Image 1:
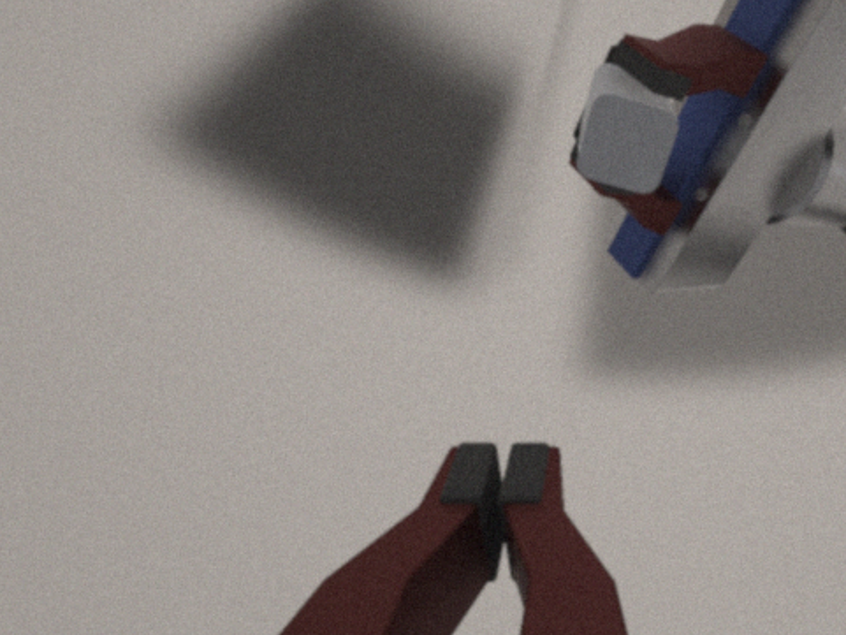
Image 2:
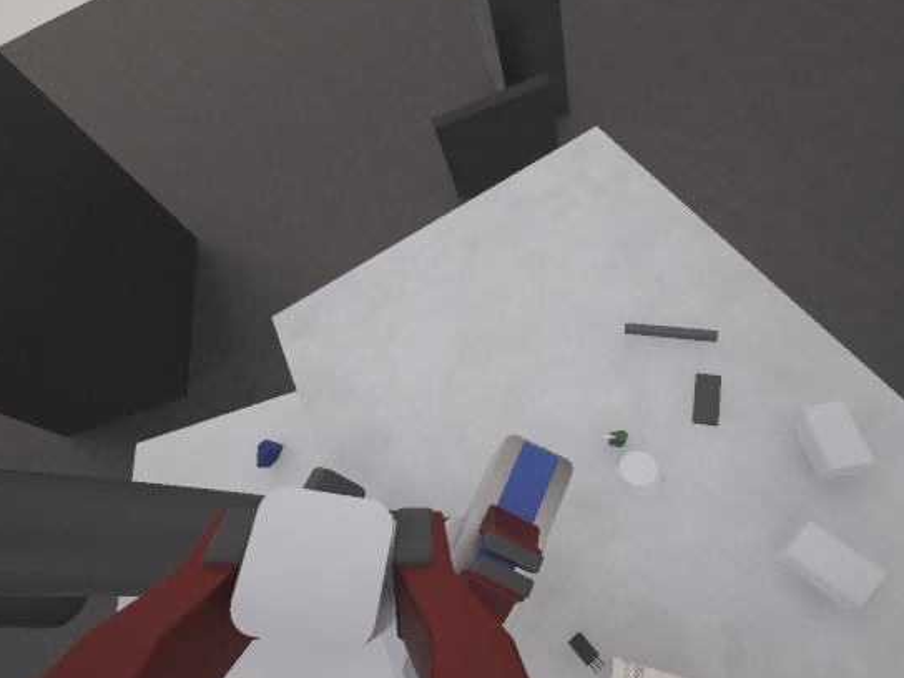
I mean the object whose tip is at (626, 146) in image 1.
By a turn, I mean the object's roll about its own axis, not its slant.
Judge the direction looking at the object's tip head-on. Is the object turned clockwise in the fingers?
no

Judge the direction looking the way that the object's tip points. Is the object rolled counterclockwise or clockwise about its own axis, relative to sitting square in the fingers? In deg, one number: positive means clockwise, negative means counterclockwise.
9

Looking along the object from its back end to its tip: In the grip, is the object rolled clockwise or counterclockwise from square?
clockwise

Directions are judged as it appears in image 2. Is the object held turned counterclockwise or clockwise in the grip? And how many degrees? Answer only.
clockwise, 9°
